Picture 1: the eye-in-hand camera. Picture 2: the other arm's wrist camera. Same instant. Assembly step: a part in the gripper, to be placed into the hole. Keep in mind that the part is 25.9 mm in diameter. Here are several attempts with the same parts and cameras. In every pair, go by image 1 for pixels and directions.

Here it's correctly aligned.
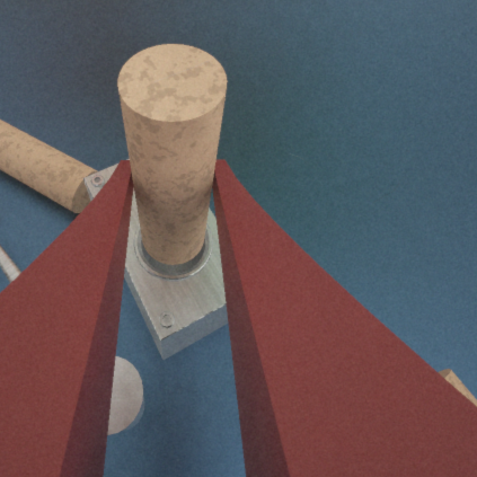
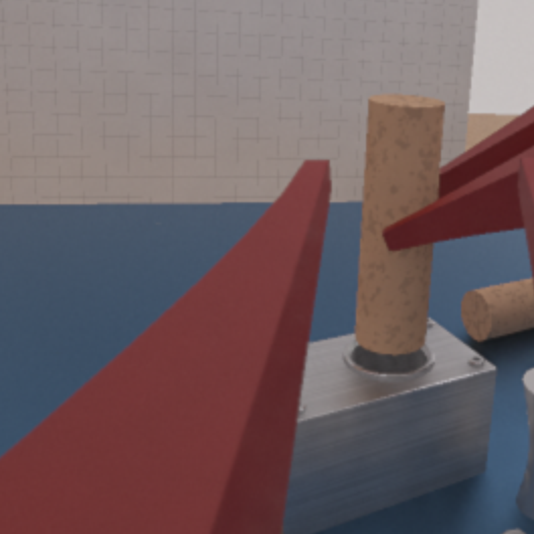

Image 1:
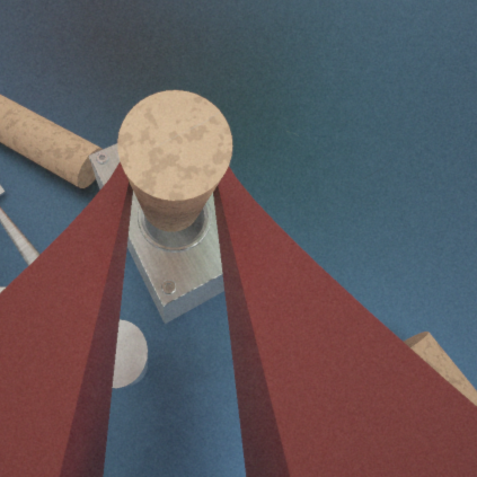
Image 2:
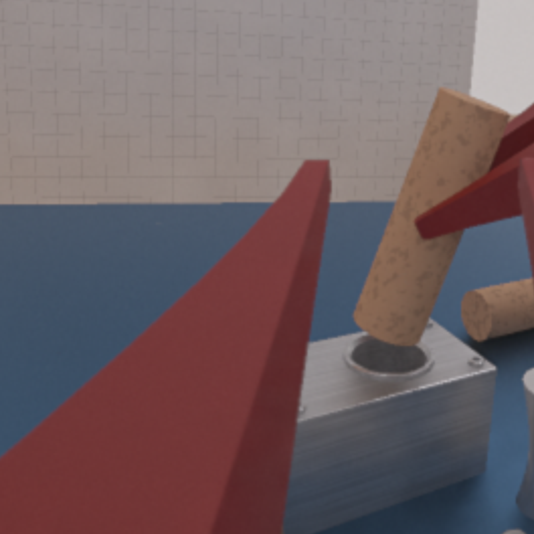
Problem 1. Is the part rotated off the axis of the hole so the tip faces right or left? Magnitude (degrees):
Left, 1 degree

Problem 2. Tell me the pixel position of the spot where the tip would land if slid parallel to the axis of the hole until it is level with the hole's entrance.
(171, 211)

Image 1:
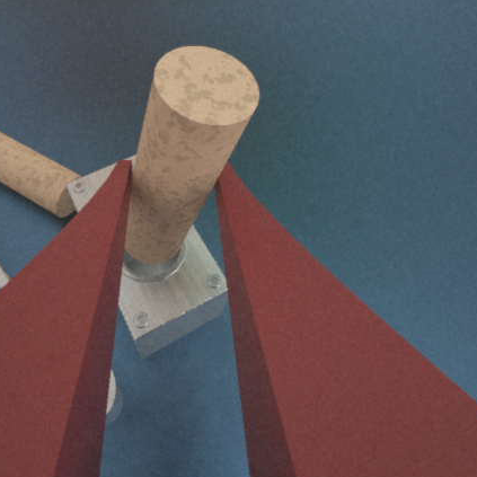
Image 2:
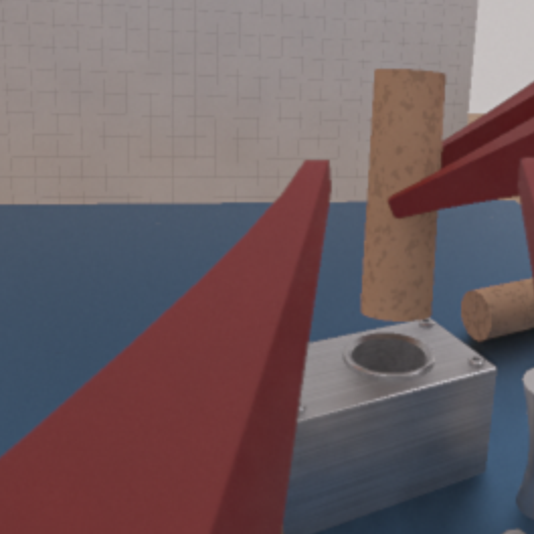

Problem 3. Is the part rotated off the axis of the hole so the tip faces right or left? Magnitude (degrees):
Left, 11 degrees

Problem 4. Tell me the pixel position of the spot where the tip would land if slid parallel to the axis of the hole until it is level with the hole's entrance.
(153, 247)

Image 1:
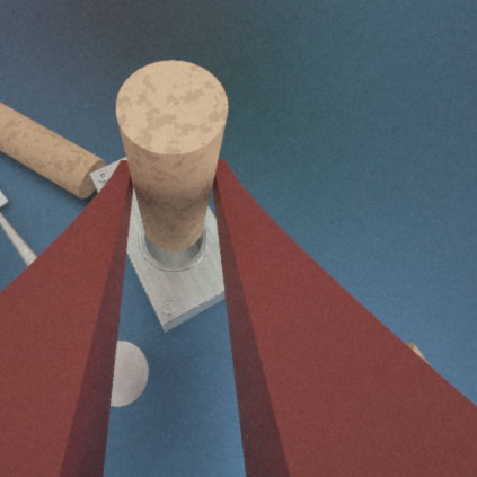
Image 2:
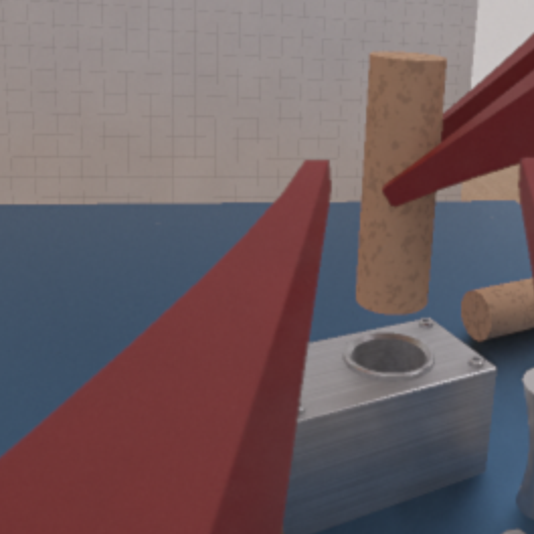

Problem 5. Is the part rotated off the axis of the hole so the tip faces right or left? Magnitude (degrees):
0 degrees

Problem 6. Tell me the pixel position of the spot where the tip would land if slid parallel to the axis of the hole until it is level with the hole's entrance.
(173, 234)

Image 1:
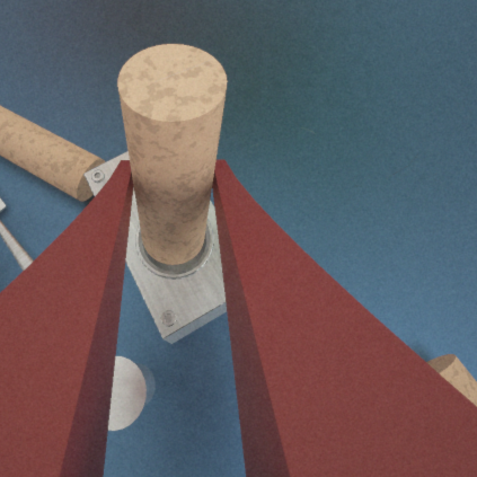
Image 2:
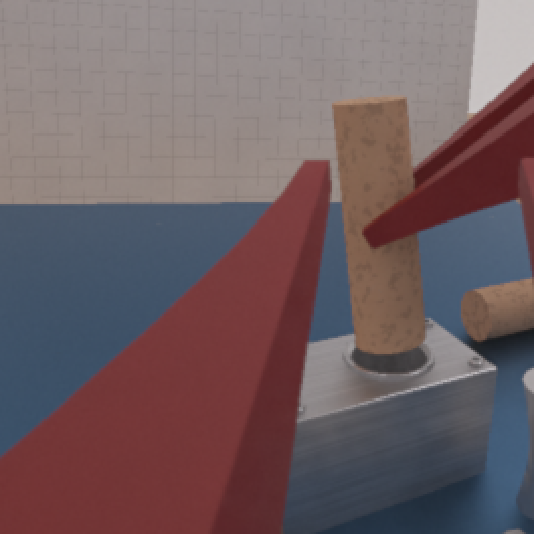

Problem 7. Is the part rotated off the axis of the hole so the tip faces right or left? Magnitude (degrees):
Left, 6 degrees

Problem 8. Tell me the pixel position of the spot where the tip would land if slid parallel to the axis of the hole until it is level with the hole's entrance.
(174, 237)
